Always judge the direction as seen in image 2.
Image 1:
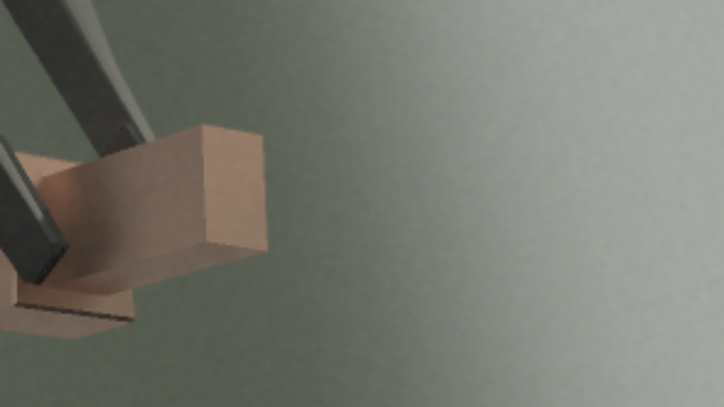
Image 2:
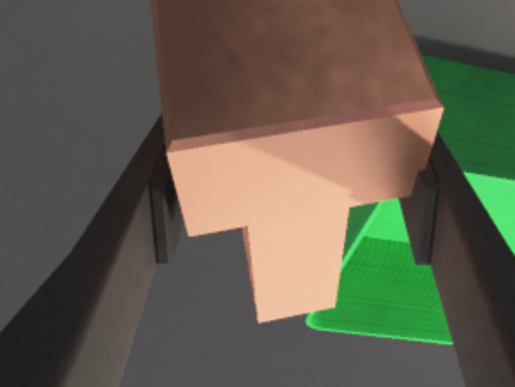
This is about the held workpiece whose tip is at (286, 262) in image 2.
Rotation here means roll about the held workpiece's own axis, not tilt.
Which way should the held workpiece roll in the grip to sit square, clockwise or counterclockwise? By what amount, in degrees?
Clockwise, 12.0 deg
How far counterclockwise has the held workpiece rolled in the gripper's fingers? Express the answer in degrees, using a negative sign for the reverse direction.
+12.0
